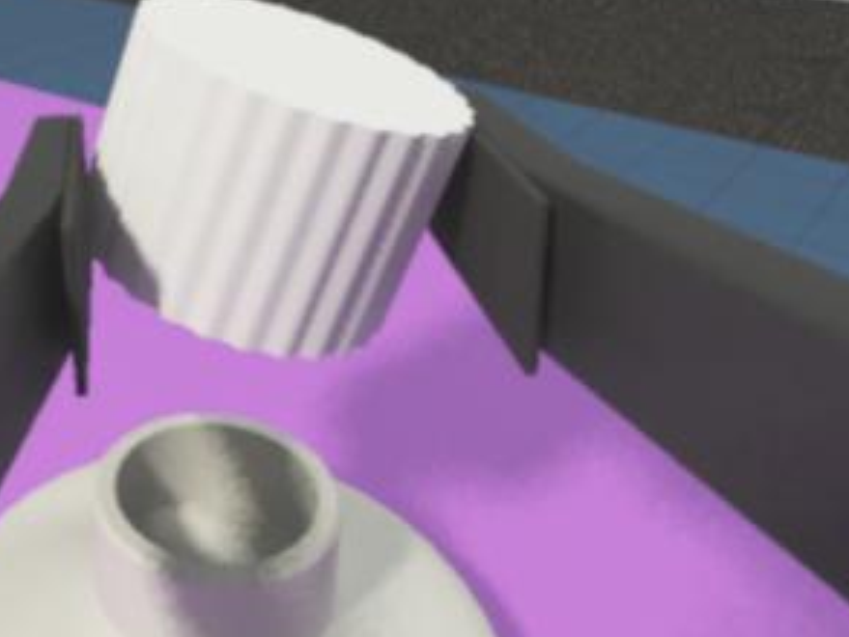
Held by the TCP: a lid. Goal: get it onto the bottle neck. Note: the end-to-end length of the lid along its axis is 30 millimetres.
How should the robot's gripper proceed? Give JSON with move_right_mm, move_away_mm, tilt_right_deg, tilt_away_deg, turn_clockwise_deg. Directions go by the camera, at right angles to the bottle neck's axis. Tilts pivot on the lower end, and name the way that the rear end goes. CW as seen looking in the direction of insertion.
{"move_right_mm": -0.9, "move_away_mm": -2.8, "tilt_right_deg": -17, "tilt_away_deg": 0, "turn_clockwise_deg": 0}
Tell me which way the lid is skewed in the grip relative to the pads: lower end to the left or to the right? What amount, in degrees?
19.8° left
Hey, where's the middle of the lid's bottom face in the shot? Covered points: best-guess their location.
(228, 256)
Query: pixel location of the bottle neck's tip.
(215, 487)
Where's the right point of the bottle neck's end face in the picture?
(336, 497)
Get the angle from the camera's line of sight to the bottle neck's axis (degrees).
50.0
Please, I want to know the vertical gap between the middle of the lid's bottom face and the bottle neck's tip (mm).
35
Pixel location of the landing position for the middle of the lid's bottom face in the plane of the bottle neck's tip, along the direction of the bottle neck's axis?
(222, 474)
